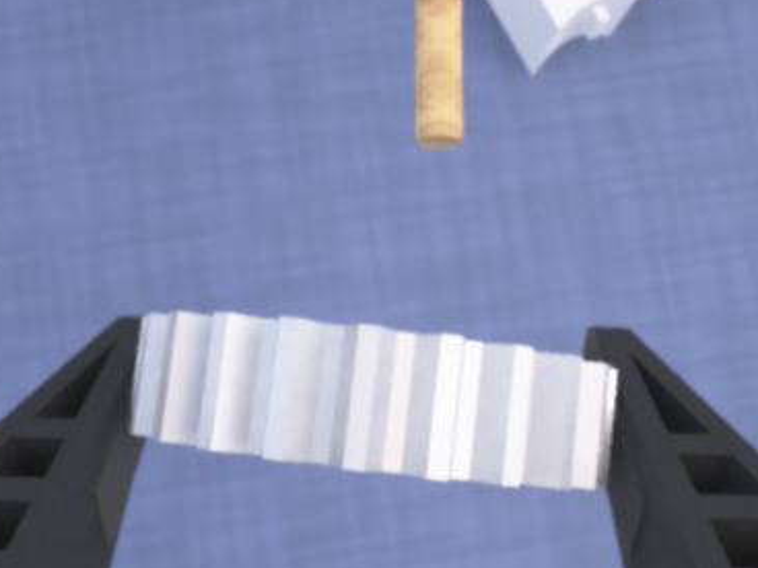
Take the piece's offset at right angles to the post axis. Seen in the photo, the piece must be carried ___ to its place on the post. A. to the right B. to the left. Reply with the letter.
A
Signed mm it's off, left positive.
6.9 mm
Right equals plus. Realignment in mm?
6.9 mm
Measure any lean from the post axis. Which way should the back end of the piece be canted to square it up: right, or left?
It should be canted right.
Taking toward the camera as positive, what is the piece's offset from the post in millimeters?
-3.0 mm
